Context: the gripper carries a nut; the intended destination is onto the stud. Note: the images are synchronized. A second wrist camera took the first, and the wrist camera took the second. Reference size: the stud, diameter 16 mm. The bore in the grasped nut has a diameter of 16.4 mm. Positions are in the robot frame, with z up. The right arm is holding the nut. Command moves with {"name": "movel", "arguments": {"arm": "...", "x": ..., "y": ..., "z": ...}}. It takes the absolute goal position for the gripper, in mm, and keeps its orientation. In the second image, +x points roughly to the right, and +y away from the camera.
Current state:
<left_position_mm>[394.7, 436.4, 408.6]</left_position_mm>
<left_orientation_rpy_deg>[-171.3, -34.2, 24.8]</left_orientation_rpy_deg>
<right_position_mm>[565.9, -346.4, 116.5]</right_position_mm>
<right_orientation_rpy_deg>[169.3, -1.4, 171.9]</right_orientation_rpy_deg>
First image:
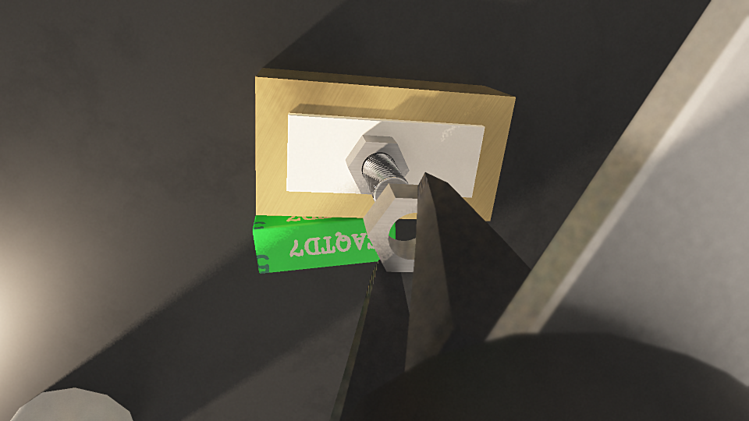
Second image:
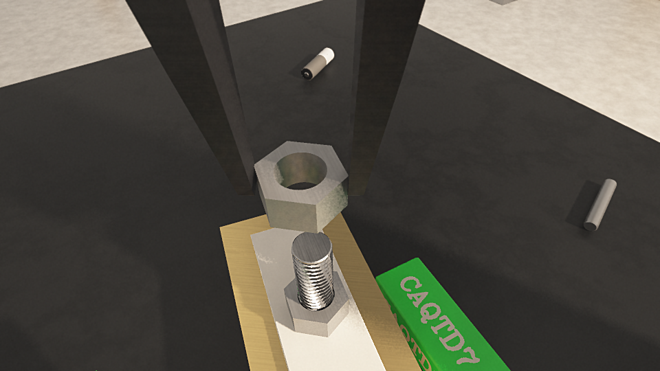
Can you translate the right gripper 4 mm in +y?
{"name": "movel", "arguments": {"arm": "right", "x": 565.9, "y": -342.4, "z": 116.5}}

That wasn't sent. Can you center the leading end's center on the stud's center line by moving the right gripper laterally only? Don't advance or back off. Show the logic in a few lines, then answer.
Now at [565.9, -346.4, 116.5]
Move by [1.5, 1.4, 0.0]
x: 565.9 + 1.5 = 567.4
y: -346.4 + 1.4 = -345.0
z: 116.5 + 0.0 = 116.5
Answer: {"name": "movel", "arguments": {"arm": "right", "x": 567.4, "y": -345.0, "z": 116.5}}
